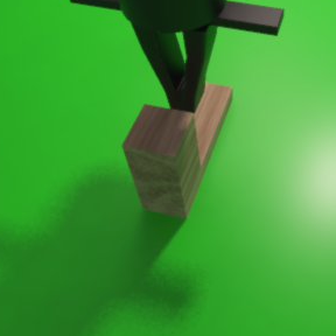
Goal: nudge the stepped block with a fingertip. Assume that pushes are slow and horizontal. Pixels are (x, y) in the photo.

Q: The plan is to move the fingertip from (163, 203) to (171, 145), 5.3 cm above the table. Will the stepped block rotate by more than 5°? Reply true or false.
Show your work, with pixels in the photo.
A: In the photo, it goes mostly up.
The center of mass is at (178, 150). Projected to the push's height, it's at (173, 123).
The push's line passes through the center of mass.
Pushing up, through the center of mass, slides it with almost no turn.
Answer: false
